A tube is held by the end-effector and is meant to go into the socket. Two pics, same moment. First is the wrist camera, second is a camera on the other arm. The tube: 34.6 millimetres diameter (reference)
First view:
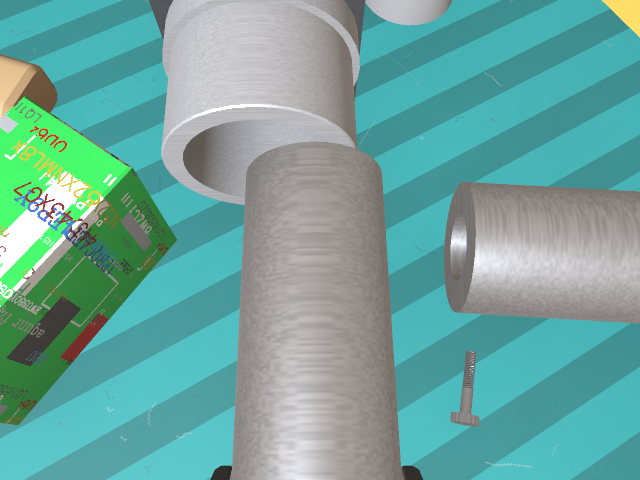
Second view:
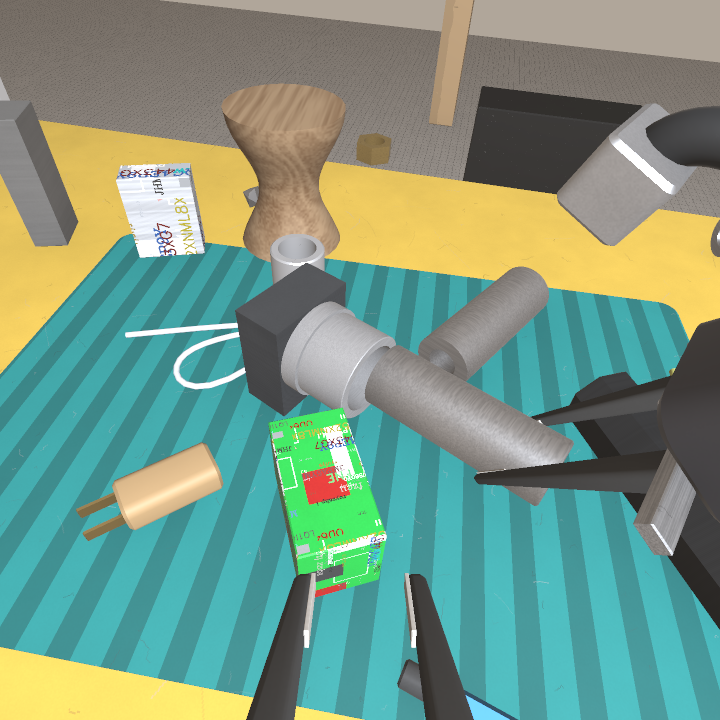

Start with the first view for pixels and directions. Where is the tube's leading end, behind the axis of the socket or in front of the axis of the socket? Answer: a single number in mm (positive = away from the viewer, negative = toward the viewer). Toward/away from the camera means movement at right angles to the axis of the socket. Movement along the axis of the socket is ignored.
6.6
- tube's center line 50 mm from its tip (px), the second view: (466, 422)

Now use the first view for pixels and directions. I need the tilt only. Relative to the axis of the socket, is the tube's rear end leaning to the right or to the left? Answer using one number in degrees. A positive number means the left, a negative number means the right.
1
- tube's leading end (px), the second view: (384, 374)
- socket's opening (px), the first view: (261, 164)

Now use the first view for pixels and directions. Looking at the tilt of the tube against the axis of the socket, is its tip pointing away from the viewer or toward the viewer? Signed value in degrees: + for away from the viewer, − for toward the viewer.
1
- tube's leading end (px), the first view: (314, 179)
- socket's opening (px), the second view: (370, 378)
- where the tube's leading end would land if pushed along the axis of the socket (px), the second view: (383, 373)
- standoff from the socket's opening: 0.5 mm
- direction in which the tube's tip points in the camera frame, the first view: [-0.01, -0.92, 0.40]
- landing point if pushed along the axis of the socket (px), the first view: (314, 177)
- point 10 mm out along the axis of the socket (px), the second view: (386, 388)
